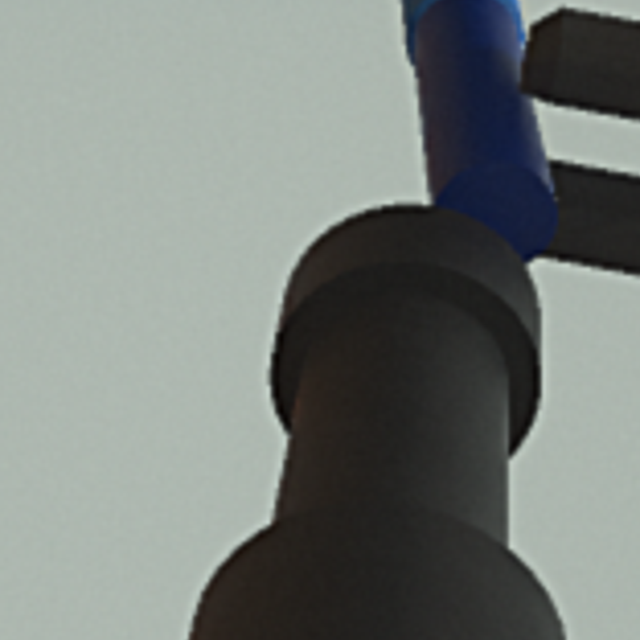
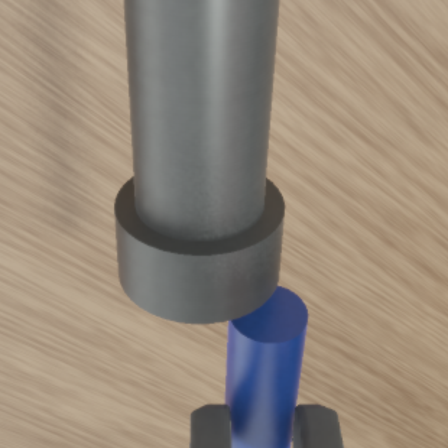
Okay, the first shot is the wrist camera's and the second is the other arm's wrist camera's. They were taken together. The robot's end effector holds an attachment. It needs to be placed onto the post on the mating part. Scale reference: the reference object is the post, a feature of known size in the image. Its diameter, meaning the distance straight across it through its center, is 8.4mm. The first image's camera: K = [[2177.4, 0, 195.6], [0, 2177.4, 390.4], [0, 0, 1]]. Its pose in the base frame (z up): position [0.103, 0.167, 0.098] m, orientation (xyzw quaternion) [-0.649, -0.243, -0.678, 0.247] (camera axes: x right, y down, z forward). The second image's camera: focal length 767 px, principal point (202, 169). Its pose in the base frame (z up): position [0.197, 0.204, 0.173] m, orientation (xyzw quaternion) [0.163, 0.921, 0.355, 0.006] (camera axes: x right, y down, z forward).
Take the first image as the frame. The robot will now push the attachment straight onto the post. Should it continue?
Not yet. Swing the attachment's back end 5° right, pivoting on its leading end. Move the attachment 6.3 mm right and 5.7 mm to the near side. Then push it straight on.
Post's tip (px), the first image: (494, 219)
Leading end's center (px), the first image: (410, 319)
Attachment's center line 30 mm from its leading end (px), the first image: (385, 571)
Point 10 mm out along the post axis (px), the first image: (505, 289)
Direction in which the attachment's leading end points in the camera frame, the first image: [0.13, -0.49, 0.86]
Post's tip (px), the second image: (268, 312)
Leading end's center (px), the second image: (199, 270)
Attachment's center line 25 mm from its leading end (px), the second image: (201, 55)
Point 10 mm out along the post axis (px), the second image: (274, 241)
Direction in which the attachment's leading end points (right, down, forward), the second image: [-0.01, 0.85, 0.53]
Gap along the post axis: 1.9 mm
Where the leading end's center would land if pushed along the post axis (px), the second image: (198, 282)
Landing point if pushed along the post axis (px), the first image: (409, 305)
